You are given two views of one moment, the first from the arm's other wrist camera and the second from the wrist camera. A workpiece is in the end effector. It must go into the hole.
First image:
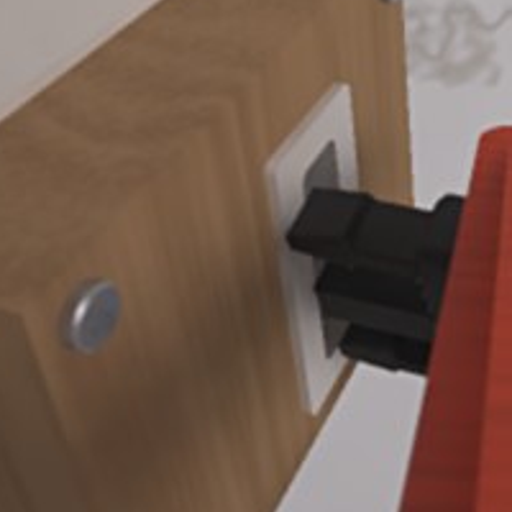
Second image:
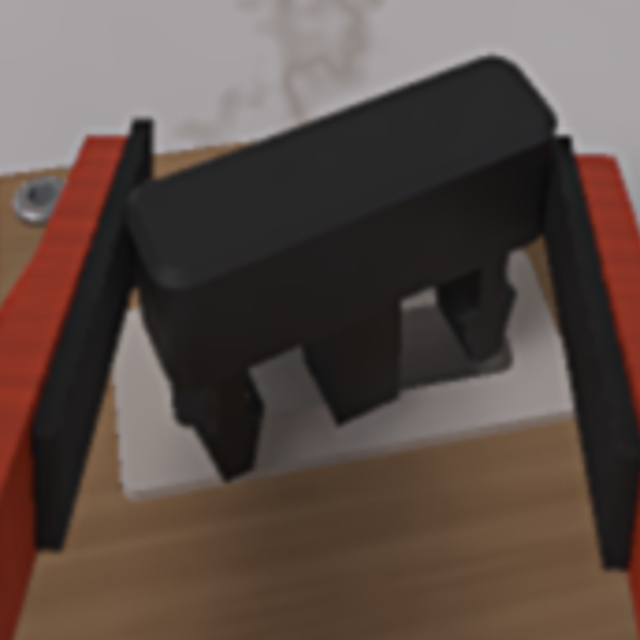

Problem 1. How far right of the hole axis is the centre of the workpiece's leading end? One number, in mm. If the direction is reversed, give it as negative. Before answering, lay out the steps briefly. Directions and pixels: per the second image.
Leading end at (350, 381), hole at (341, 359)
Gap along the axis ≈ 1.7 mm
Pushed straight in, it lands at (350, 392)
Its miss has a component of 9.7 px right
Scale that way ≈ 10.14 px/mm
Offset = 9.7 / 10.14 = 1.0 mm
Final answer: 1.0

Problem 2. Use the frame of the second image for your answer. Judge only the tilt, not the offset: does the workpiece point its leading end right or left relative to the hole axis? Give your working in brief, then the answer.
Leading end at (350, 381)
30 mm back along its center line: (348, 177)
If it were straight, that would be at (361, 164)
The difference has a component of 12.3 px left
At about 11.82 px/mm, that's 12.3 / 11.82 = 1.0 mm
Its rear end leans asin(1.0 / 30) = 2° that way, so its leading end points right
Final answer: Right

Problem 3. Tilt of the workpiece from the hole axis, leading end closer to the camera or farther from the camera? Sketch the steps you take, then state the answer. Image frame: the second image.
If it were straight, the workpiece would be seen about 35° from end-on
It's seen about 32° from end-on
Its rear end leans 35 - 32 = 3° closer to the camera, so its leading end points farther from the camera
Final answer: Farther

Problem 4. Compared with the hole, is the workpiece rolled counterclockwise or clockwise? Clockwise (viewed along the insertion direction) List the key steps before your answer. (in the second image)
Across its leading end, its midline runs from (207, 447) to (482, 321)
Matched to the hole, that would run from (198, 412) to (497, 351)
So it's rolled about 14° counterclockwise
Final answer: Counterclockwise

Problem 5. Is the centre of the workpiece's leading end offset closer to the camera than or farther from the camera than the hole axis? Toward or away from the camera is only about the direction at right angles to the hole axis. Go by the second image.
Closer

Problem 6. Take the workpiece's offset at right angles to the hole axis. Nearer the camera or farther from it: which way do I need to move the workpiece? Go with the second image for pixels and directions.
Farther from it.

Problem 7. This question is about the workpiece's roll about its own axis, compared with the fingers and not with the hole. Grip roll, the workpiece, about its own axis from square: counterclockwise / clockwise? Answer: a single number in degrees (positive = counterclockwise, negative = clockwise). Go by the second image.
28
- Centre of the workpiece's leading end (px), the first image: (329, 276)
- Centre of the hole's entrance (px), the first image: (330, 254)
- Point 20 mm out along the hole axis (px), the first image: (469, 285)
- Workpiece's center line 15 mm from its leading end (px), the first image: (433, 300)
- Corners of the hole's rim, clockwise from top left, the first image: (334, 134), (354, 318), (326, 365), (301, 176)
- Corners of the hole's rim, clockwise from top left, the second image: (165, 348), (492, 294), (518, 370), (174, 431)
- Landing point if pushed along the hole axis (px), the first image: (317, 273)
